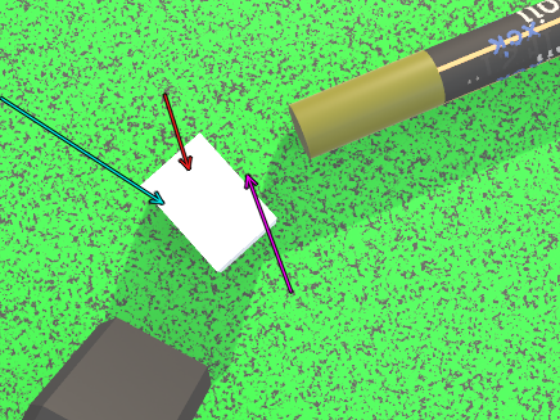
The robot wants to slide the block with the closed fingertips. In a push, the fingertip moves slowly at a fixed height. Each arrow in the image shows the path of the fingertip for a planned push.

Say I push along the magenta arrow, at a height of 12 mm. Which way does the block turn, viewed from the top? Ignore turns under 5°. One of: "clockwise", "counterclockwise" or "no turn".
counterclockwise
